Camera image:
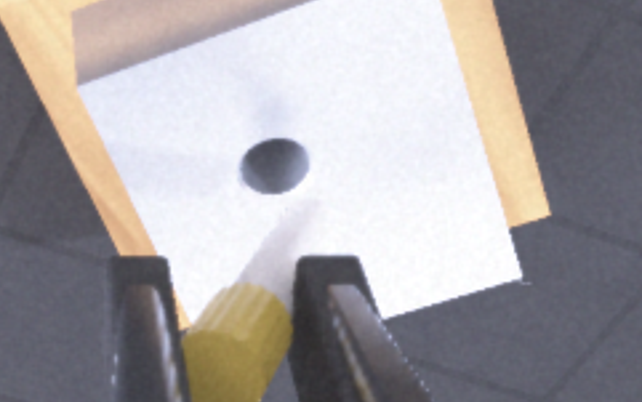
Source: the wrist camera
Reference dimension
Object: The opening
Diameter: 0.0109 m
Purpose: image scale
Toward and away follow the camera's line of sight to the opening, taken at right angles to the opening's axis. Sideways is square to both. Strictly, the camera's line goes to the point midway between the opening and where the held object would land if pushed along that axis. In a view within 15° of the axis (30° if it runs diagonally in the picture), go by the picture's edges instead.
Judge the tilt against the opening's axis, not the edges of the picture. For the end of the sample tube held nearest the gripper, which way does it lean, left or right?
left
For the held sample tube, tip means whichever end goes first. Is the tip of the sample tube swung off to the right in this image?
Yes.
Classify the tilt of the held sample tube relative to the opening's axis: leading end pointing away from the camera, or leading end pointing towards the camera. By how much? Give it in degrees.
25.0° away
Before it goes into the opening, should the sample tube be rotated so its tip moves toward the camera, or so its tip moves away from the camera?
It should be rotated so its tip moves toward the camera.
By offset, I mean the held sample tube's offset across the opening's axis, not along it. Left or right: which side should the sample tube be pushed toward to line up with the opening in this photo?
left
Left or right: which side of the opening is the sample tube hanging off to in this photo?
right
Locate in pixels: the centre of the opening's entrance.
(276, 169)
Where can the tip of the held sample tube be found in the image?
(312, 223)
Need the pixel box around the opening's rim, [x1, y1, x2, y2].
[241, 141, 311, 197]
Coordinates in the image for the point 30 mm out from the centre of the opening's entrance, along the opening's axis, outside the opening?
(317, 302)
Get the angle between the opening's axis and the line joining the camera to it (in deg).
37.9
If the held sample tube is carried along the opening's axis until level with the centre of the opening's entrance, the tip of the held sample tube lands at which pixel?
(294, 169)
